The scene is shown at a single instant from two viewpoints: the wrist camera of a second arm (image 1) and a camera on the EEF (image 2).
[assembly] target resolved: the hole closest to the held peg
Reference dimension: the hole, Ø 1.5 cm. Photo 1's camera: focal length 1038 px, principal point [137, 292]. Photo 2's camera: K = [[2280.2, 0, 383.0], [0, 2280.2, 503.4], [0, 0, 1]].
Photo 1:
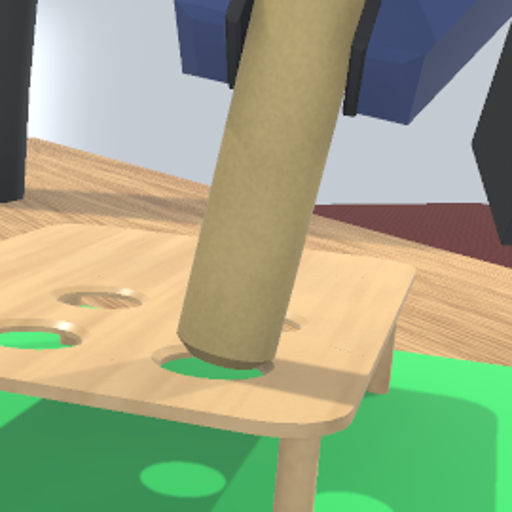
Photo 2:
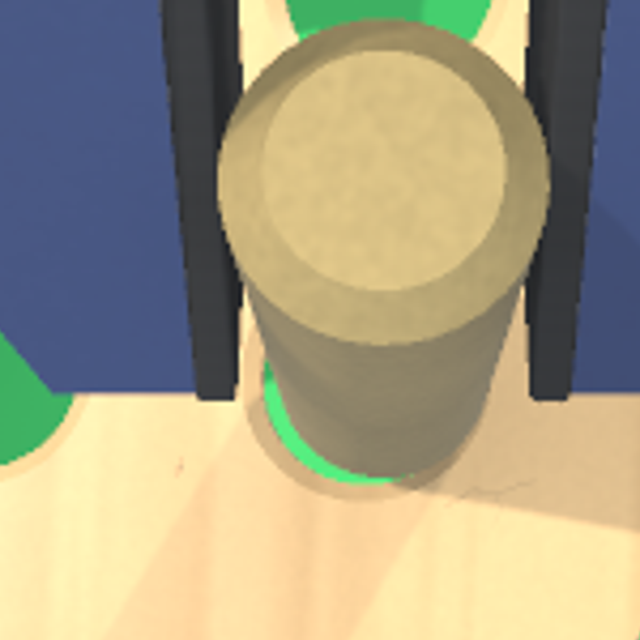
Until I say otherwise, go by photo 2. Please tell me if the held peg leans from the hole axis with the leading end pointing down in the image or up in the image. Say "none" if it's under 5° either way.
none

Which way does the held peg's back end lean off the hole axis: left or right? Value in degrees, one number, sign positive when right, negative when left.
9
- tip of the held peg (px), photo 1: [222, 356]
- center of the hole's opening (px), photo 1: [212, 360]
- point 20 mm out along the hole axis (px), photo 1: [223, 220]
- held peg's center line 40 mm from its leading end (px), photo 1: [293, 72]
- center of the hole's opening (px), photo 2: [364, 375]
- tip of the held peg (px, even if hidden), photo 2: [383, 377]
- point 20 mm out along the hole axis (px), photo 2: [310, 331]
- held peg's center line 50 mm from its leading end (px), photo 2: [383, 221]
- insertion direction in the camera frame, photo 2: [0.15, 0.07, 0.99]
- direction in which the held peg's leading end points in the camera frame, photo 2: [0.00, 0.09, 1.00]
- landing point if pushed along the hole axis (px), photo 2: [385, 379]
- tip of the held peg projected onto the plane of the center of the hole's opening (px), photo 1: [222, 362]
